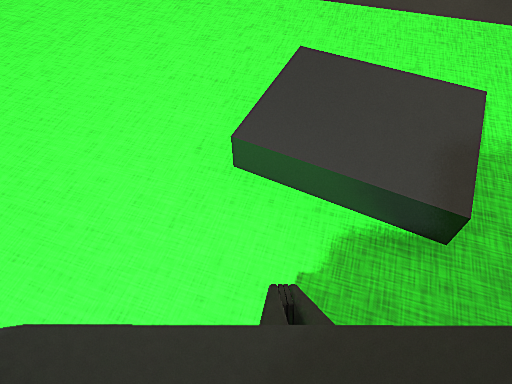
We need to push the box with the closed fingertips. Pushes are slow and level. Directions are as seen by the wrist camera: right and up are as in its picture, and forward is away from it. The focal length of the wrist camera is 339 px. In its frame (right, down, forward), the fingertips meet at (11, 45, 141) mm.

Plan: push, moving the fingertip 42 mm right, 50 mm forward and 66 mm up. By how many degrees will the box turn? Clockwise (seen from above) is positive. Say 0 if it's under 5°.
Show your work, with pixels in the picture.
The push goes from (282, 299) to (350, 153).
In the picture, it goes mostly up.
The center of mass is at (361, 128). Projected to the push's height, it's at (363, 122).
The push's line passes through the center of mass.
Pushing up, through the center of mass, slides it with almost no turn.
Answer: 0

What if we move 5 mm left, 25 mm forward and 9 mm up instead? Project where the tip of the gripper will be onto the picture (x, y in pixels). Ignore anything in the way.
(267, 264)
